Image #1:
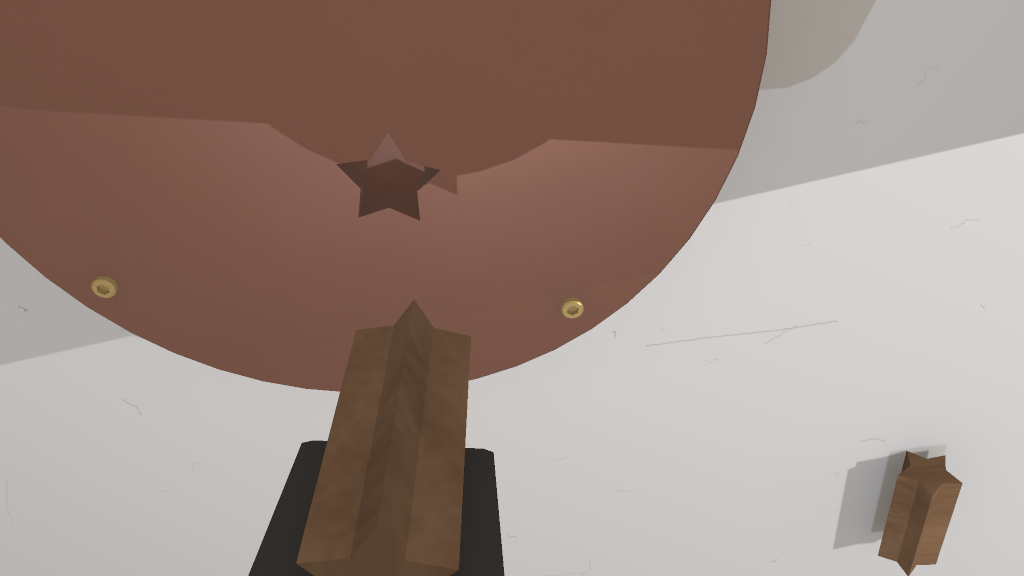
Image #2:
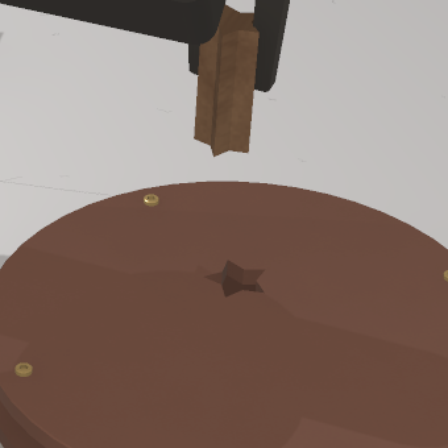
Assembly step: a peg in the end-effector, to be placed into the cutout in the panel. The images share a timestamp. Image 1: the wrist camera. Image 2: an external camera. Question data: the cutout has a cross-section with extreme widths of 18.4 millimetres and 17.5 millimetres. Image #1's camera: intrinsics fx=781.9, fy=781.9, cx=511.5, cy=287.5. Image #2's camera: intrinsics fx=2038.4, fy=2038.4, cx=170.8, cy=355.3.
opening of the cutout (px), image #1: (388, 182)
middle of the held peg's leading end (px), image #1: (413, 347)
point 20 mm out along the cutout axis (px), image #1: (376, 244)
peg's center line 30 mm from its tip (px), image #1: (387, 521)
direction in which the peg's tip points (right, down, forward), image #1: [-0.01, -0.56, 0.83]
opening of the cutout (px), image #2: (237, 279)
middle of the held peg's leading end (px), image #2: (224, 141)
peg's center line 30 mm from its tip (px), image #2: (231, 45)
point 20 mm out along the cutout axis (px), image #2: (241, 219)
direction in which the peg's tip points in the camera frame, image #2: [-0.05, 0.76, 0.65]
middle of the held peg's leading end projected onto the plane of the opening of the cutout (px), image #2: (215, 268)
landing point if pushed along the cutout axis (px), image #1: (429, 194)

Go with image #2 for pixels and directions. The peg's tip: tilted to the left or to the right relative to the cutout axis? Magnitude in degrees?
0 degrees

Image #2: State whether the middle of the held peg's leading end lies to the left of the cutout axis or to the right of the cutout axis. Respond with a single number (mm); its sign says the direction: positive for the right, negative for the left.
-6.3

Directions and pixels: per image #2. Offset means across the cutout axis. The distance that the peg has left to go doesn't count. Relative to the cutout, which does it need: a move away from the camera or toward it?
toward

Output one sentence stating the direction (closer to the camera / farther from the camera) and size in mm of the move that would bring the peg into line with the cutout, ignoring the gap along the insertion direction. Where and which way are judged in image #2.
Move it 4.3 mm closer to the camera.

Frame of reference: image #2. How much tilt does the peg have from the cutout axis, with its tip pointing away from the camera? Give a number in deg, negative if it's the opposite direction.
3
